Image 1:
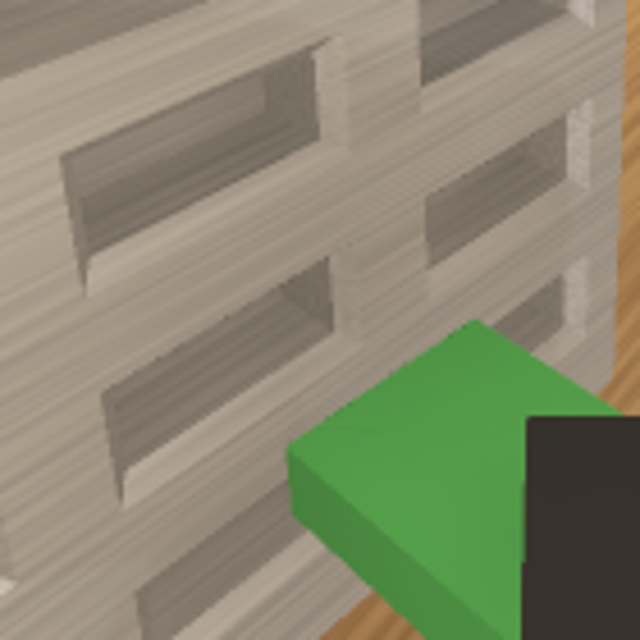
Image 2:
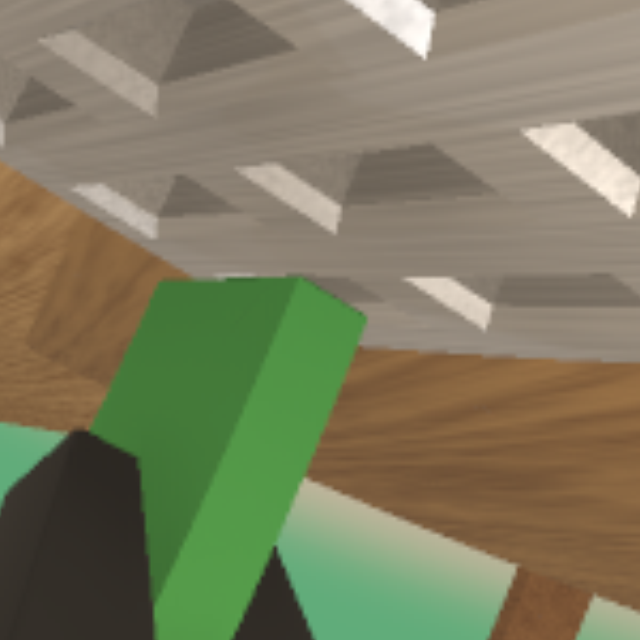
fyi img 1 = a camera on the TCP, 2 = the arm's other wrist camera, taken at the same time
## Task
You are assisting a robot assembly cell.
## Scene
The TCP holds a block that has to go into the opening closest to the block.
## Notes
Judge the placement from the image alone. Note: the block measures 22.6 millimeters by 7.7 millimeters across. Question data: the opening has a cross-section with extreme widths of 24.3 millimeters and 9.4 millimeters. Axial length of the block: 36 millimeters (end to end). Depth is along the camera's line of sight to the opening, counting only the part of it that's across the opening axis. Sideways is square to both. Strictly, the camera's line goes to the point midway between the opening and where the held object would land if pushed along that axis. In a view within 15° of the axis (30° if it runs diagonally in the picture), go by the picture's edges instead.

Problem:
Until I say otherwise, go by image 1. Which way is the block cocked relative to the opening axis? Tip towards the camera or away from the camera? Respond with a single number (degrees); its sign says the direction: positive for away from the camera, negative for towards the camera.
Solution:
1
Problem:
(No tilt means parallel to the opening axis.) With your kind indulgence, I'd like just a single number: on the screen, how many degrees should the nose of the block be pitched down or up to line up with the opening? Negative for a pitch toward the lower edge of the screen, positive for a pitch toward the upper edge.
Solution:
-2°
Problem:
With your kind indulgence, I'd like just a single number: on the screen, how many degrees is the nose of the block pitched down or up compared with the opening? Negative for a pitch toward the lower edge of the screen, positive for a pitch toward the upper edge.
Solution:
+2°
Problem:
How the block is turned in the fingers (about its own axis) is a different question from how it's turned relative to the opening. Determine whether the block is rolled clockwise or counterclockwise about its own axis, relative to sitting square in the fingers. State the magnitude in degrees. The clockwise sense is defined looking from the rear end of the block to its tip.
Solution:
0°
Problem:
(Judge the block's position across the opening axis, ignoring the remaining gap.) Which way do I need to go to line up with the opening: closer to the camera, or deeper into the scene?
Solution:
Closer to the camera.
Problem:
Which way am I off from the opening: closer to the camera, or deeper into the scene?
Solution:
Deeper into the scene.
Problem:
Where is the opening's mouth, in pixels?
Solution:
(246, 367)
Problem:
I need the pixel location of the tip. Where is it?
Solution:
(386, 409)
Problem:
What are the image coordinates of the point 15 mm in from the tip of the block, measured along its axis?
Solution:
(503, 499)
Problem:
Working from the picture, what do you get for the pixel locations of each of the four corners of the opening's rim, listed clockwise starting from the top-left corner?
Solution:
(124, 398), (342, 264), (347, 340), (138, 482)
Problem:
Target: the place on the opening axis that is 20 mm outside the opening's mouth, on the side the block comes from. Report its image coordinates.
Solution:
(393, 479)
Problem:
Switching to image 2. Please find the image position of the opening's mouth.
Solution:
(377, 195)
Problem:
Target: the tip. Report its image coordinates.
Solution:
(257, 296)
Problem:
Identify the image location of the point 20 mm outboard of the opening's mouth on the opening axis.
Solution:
(288, 407)
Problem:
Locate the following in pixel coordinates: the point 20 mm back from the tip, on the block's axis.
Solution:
(164, 505)
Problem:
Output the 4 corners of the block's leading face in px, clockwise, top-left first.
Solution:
(159, 278), (300, 274), (369, 315), (221, 315)
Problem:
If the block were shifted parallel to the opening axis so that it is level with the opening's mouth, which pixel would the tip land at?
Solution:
(306, 183)
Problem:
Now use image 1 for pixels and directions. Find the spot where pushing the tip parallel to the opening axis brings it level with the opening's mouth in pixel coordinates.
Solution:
(307, 353)
